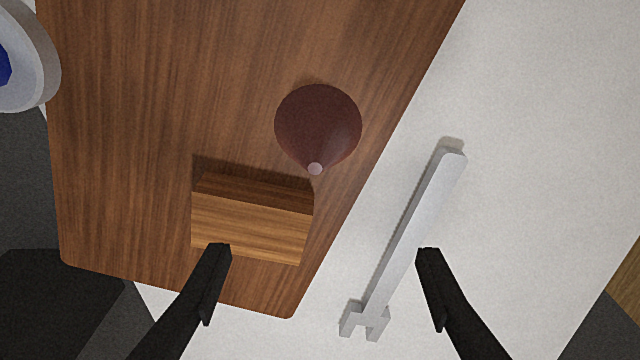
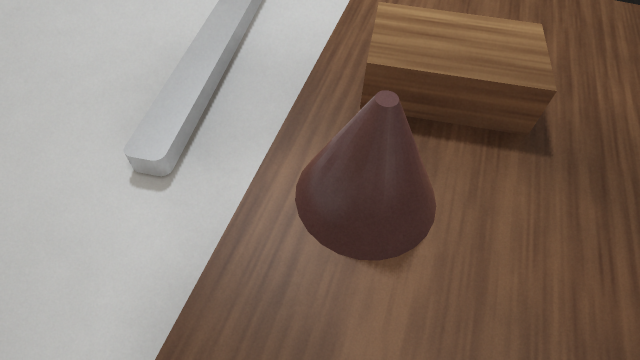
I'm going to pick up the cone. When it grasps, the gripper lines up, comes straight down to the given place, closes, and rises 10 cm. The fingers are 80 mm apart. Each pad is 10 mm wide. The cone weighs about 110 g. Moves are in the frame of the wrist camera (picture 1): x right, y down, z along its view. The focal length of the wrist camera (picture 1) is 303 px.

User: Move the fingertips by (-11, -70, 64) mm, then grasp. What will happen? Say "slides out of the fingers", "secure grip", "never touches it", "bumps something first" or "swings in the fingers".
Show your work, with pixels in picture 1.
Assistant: Open fingertips: (244, 119) and (367, 121)
Their height above the table: 56 mm
Way in: clear.
Between the pads: nothing. They close 12 mm to the side of it.
Answer: never touches it

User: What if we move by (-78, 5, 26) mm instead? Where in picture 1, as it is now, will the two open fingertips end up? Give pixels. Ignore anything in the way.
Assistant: (96, 249) and (249, 252)

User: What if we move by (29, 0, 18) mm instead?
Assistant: (299, 242) and (462, 246)
